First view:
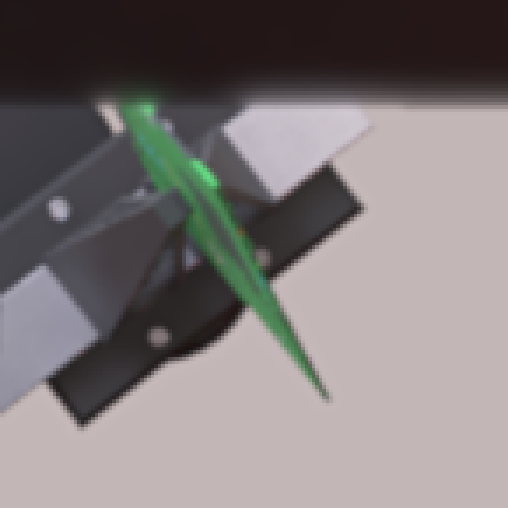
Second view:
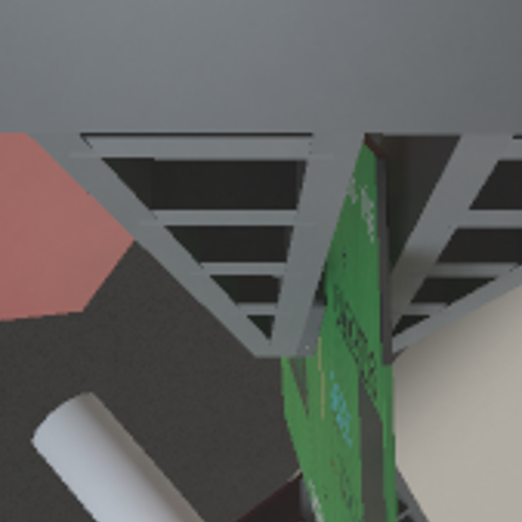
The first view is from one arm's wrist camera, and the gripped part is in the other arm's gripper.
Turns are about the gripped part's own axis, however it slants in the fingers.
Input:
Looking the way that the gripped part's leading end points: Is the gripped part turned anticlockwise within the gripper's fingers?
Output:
yes

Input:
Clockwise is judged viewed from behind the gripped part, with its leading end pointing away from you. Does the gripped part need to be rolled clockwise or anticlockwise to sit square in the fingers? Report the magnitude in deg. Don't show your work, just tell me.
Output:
4° clockwise

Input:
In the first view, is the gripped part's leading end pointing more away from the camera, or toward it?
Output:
toward

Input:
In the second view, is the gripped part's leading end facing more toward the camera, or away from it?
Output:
away

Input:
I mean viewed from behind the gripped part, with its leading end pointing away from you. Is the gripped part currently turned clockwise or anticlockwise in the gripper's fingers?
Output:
anticlockwise
